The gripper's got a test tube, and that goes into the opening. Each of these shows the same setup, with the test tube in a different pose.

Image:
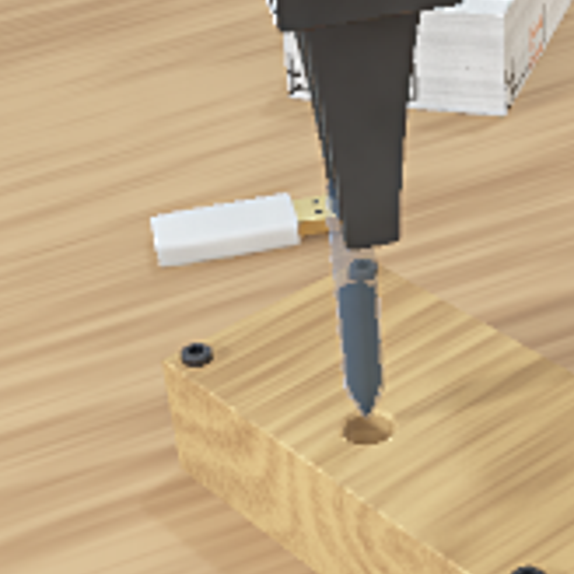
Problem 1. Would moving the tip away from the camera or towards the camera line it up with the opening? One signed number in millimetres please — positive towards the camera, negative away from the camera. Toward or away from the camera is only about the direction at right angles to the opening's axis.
0.0
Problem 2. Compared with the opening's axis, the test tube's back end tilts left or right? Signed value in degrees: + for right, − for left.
0
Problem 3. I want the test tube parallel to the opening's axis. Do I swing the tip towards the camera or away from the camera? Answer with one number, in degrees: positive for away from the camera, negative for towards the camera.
0
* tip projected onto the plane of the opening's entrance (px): (368, 426)

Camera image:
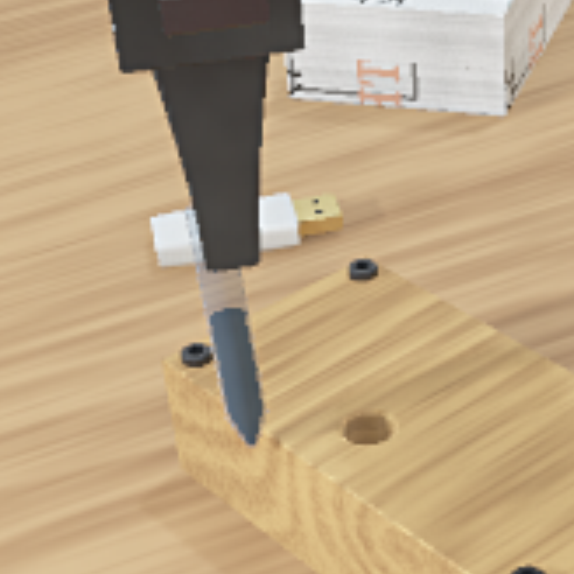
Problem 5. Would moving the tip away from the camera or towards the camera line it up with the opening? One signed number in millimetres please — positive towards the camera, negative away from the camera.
-2.4
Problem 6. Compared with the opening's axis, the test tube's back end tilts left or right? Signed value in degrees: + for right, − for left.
-3
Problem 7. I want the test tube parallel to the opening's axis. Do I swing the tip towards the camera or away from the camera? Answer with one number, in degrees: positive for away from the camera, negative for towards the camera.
8
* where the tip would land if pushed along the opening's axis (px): (252, 447)

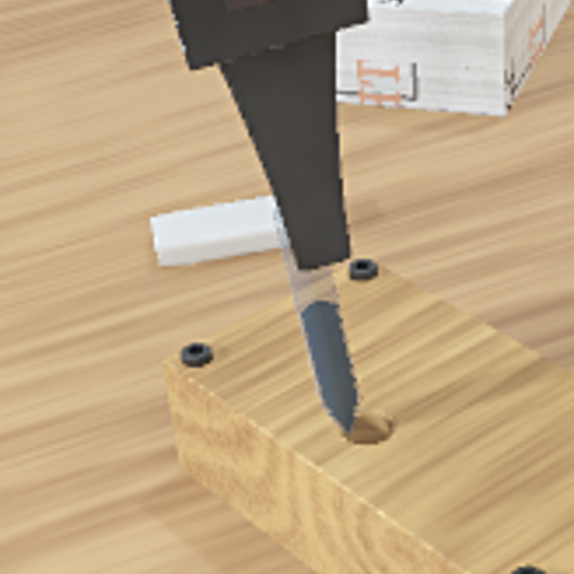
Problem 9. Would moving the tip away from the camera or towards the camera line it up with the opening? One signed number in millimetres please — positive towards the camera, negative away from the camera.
-1.1
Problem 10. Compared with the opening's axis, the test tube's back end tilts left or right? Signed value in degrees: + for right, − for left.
-7
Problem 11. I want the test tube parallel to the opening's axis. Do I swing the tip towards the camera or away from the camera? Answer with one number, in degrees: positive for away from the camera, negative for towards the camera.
0
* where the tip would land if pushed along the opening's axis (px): (348, 431)

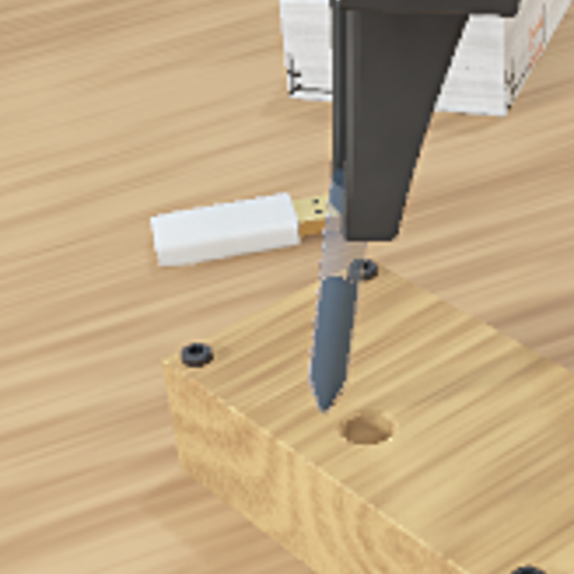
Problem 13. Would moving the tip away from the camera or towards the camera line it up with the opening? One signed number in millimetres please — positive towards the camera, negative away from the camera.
2.6
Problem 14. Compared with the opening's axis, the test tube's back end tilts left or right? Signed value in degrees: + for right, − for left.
11
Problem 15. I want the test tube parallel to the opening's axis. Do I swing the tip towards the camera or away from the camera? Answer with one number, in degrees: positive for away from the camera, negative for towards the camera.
2
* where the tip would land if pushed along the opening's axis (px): (324, 423)

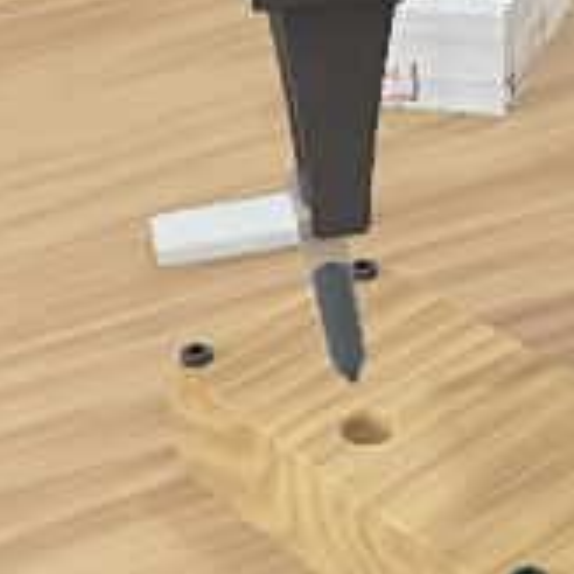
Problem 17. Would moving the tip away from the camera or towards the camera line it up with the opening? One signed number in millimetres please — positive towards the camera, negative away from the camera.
4.6
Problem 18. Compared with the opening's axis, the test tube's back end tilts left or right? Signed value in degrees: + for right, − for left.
-5
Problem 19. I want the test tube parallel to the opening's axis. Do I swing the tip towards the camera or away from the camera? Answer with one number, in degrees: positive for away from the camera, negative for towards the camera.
-9
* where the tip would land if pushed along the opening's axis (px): (356, 413)

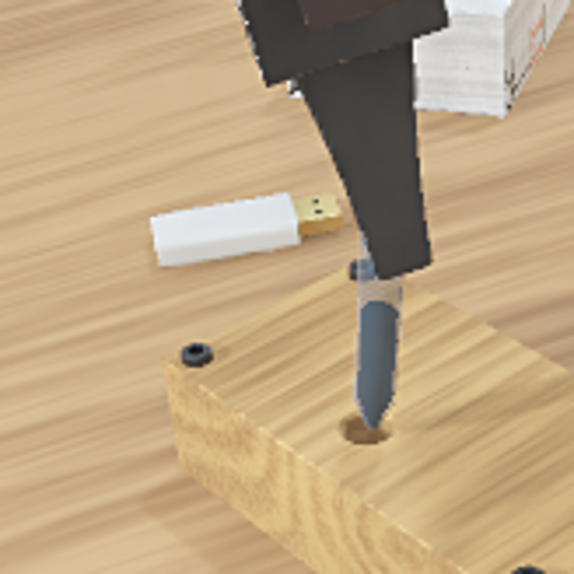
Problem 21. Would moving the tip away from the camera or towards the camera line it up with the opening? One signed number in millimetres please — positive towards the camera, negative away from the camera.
-4.2
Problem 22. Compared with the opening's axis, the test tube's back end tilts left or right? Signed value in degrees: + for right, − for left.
6
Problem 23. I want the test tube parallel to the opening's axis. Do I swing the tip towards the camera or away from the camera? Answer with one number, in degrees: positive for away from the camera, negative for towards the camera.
-6
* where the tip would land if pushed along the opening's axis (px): (373, 438)

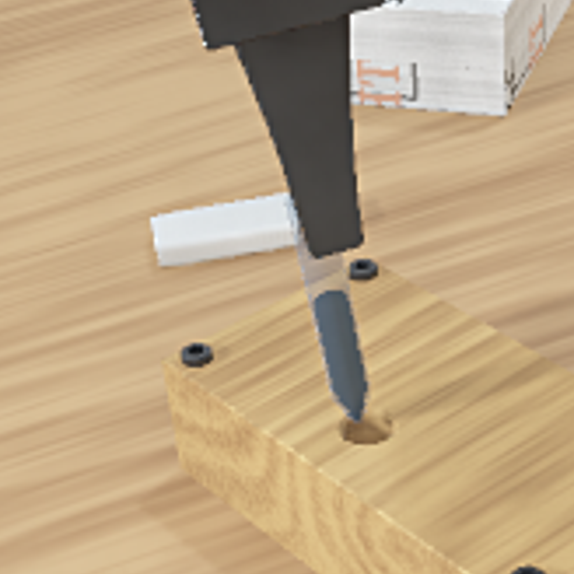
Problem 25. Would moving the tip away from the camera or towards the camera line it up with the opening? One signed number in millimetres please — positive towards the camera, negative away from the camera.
0.9
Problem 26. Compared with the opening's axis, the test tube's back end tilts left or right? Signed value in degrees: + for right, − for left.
-6
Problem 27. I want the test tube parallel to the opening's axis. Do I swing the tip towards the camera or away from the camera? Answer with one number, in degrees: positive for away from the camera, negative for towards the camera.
1
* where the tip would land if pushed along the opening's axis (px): (358, 424)

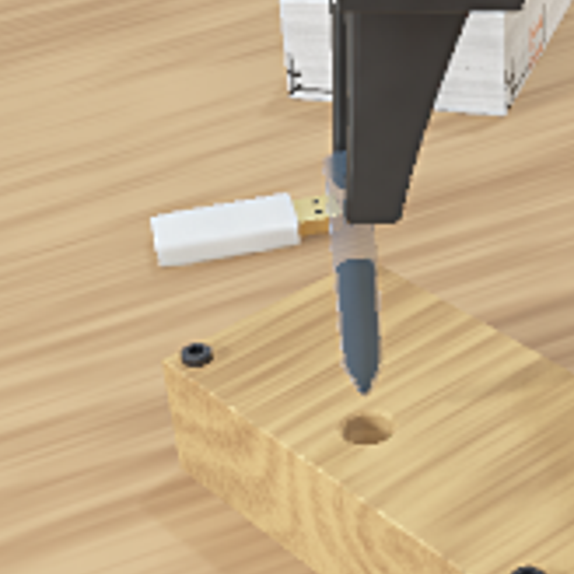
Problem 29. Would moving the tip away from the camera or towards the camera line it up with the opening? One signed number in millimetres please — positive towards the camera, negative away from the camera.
0.1
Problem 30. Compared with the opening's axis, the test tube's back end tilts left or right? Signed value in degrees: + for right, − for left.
0
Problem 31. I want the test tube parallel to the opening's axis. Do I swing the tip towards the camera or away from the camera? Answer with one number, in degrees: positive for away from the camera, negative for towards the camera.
0
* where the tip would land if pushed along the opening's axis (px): (368, 426)
